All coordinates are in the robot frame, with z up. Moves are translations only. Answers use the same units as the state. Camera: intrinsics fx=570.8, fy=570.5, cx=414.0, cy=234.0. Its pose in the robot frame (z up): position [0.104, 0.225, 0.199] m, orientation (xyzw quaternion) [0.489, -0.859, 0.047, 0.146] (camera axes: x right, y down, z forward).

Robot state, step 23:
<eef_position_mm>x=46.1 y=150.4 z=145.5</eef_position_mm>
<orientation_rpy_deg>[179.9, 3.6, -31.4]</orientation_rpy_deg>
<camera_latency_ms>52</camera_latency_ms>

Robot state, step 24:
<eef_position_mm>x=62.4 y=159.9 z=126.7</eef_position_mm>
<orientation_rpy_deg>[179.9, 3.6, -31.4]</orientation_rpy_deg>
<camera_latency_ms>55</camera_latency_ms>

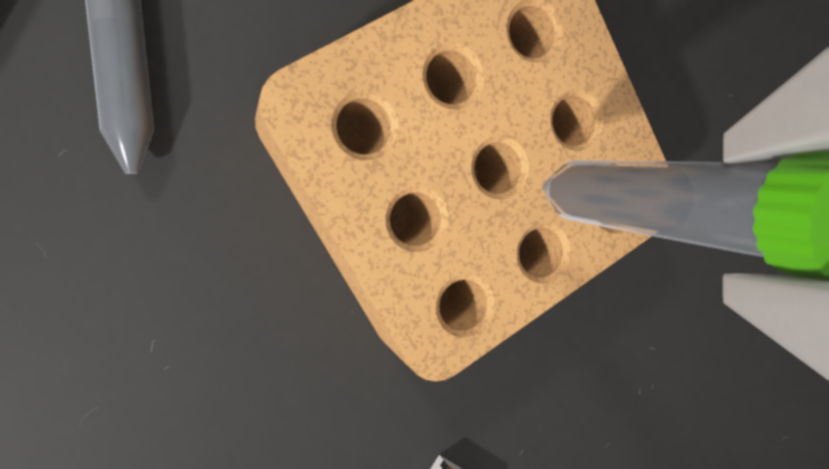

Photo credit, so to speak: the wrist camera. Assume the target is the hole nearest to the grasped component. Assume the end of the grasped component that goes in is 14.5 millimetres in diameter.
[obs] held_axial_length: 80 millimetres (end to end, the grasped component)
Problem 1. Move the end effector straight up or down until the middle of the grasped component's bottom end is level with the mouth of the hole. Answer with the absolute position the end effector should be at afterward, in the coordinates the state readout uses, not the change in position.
x=62.4 y=159.9 z=99.8
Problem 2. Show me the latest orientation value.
[179.9, 3.6, -31.4]
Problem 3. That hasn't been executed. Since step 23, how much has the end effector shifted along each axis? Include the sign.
x=16.3 y=9.5 z=-18.8
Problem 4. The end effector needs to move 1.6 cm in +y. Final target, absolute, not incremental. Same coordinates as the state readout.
x=62.4 y=175.9 z=126.7
